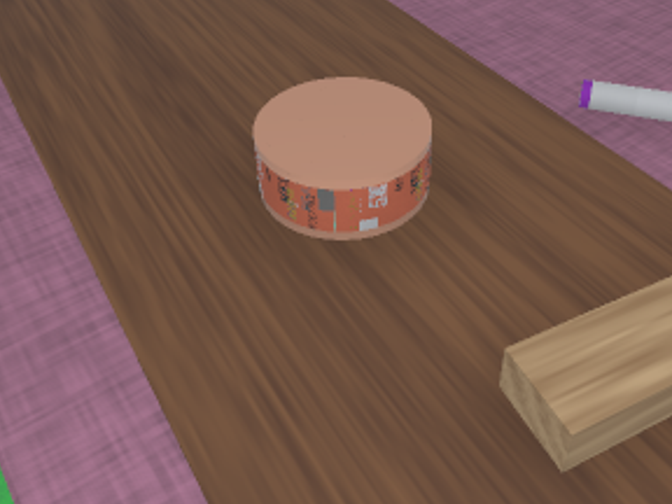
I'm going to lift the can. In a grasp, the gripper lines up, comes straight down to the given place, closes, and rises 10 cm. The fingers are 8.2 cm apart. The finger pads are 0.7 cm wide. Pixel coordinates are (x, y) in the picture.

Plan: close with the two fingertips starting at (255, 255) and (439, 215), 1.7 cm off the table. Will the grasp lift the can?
No
